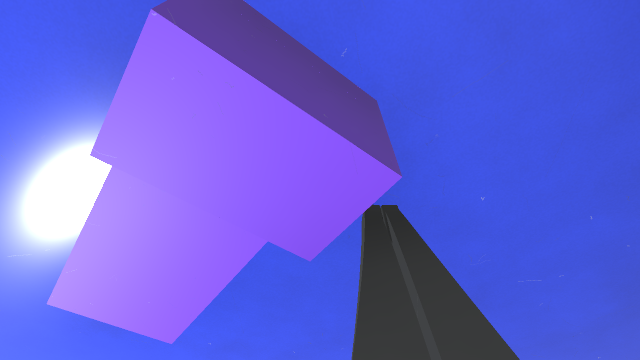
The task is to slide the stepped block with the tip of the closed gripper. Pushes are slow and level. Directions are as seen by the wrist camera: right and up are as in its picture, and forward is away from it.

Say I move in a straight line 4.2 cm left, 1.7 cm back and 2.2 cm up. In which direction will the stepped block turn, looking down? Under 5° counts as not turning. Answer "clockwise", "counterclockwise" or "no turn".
counterclockwise
